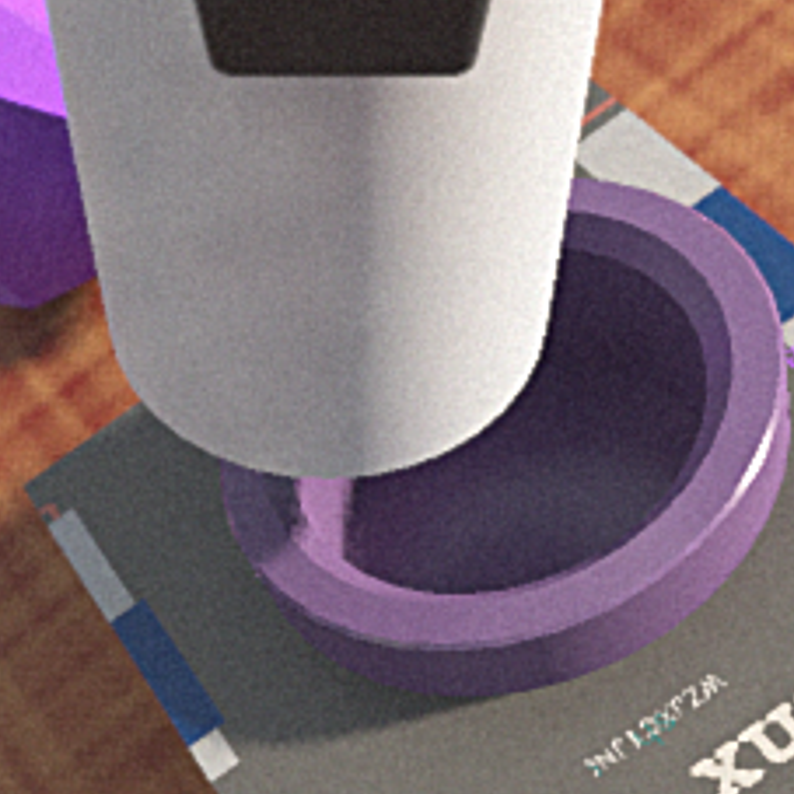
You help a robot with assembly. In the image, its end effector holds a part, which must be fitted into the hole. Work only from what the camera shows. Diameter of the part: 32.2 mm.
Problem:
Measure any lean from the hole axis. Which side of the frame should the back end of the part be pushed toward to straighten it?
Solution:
Left

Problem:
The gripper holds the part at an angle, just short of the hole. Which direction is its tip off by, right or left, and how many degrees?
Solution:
Left, 17 degrees

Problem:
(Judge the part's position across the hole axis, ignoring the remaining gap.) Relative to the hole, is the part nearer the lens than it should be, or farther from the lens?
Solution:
Farther

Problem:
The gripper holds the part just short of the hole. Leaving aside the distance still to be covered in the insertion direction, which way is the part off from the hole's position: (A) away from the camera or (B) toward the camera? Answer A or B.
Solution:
A

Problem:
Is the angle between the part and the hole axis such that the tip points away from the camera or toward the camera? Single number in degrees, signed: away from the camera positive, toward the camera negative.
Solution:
5

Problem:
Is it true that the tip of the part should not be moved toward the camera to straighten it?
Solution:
No
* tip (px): [327, 300]
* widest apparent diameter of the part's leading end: 436 px
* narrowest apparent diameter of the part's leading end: 333 px
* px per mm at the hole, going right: 13.1
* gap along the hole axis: 11 mm
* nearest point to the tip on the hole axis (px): [450, 294]
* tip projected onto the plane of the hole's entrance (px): [370, 398]
